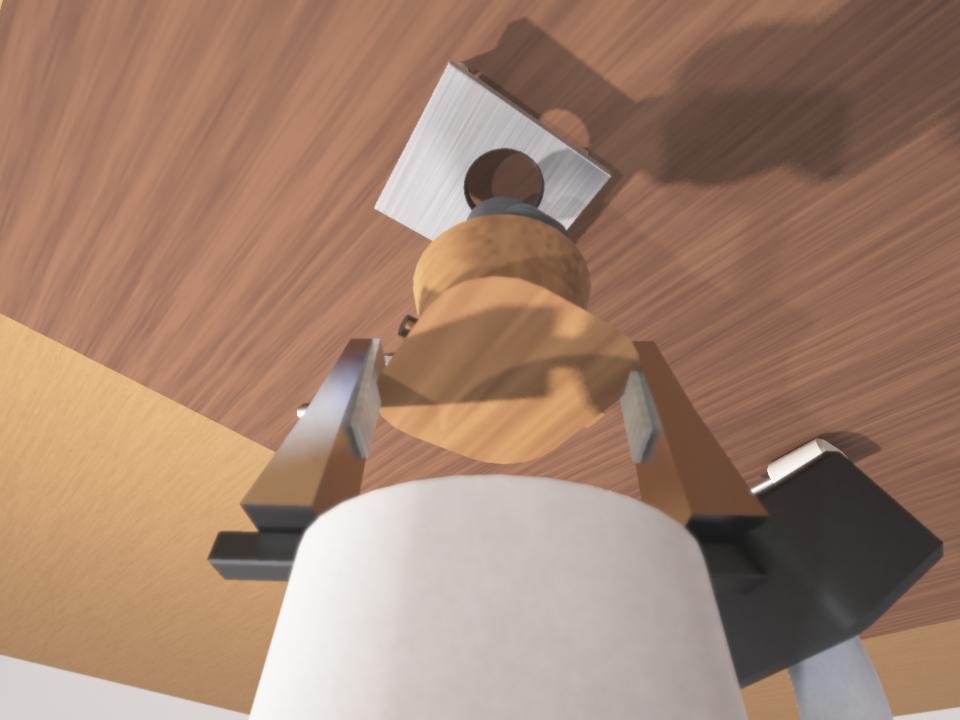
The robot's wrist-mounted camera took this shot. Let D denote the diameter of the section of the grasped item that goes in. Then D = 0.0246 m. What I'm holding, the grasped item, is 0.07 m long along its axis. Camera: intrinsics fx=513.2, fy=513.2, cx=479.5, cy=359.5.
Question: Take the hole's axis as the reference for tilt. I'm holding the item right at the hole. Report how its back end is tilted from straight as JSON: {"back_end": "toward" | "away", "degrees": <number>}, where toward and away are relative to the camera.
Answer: {"back_end": "away", "degrees": 3}
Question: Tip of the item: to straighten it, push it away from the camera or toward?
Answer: Away
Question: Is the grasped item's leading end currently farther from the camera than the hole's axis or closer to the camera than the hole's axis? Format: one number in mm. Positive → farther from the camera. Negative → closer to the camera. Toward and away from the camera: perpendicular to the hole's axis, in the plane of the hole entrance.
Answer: 5
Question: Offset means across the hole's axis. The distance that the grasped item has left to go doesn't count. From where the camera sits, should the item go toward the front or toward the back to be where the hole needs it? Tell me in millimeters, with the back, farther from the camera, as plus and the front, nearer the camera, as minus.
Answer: -5 mm
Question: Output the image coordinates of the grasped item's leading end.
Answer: [501, 229]
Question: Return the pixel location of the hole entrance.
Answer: [503, 189]
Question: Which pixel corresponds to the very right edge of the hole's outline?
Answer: [542, 189]
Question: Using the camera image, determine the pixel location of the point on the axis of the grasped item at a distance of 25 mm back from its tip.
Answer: [501, 274]
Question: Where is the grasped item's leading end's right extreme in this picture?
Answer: [537, 229]
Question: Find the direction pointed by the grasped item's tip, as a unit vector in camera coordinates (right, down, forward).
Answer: [0.04, -0.71, 0.70]
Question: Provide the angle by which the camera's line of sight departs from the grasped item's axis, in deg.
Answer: 31
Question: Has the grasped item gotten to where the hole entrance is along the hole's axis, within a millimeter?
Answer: No
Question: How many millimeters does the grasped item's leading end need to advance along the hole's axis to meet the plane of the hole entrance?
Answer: 19 mm
